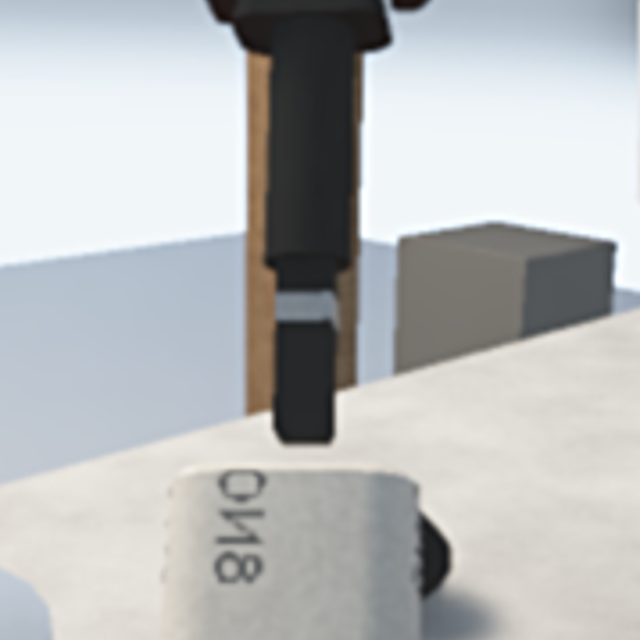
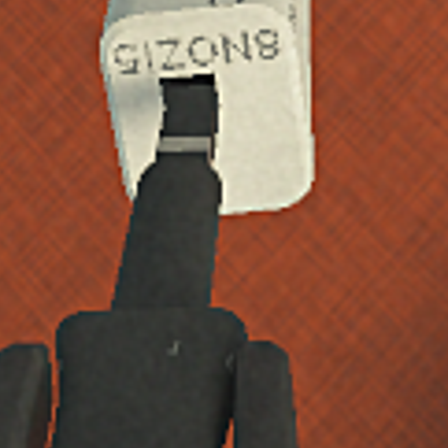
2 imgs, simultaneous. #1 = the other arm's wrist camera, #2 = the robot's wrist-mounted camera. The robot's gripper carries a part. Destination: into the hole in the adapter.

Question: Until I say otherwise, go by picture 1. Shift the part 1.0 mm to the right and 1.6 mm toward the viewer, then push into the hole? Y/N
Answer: No. That move goes the wrong way. Swing the part's tail end 7° away from the viewer, pivoting on its tip. Twist it 4° anticlockwise, as seen from its tail end. Move the part 1.0 mm to the right and 1.6 mm away from the viewer. Then push it straight in.
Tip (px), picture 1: [303, 442]
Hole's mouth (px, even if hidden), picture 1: [316, 493]
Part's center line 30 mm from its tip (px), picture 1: [312, 42]
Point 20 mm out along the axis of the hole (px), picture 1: [324, 235]
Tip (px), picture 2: [194, 99]
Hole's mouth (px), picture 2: [189, 94]
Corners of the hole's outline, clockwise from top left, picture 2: [160, 79], [213, 74], [219, 108], [166, 114]
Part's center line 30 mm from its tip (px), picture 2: [153, 346]
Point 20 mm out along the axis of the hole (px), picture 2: [171, 264]
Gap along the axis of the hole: 3.2 mm
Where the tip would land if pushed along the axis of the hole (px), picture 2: [196, 76]
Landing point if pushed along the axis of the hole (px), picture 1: [302, 486]
